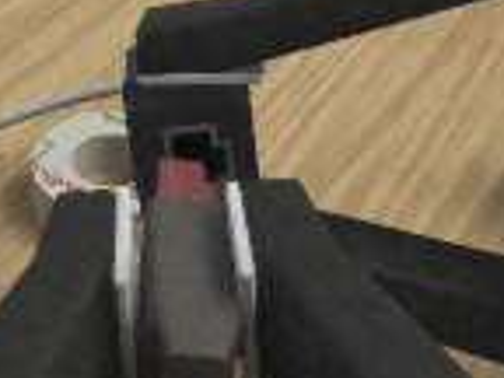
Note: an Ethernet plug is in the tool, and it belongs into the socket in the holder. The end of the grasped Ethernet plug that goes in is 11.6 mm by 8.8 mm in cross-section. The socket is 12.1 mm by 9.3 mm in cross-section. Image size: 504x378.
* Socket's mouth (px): (194, 164)
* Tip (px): (177, 192)
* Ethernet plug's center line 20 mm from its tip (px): (182, 261)
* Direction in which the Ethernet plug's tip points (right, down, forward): [0.05, -0.32, 0.94]
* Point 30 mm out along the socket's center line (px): (201, 231)
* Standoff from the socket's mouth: 23.2 mm
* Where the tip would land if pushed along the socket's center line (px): (174, 145)
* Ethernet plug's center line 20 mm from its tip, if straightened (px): (180, 244)

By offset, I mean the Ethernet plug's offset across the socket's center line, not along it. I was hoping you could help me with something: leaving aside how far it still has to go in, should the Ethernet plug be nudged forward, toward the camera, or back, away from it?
back

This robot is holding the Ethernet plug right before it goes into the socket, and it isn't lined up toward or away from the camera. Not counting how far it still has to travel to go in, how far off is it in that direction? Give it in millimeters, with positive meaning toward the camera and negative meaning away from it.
+3.9 mm

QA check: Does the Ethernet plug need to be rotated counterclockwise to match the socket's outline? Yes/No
Yes

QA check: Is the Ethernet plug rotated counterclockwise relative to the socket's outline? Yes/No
No

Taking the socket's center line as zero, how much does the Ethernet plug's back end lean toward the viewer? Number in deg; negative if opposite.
-7

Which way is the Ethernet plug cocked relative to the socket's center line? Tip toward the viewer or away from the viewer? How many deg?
7° toward

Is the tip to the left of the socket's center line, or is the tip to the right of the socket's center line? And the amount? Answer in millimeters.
3.2 mm left

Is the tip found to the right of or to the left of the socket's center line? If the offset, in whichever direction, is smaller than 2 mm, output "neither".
Left
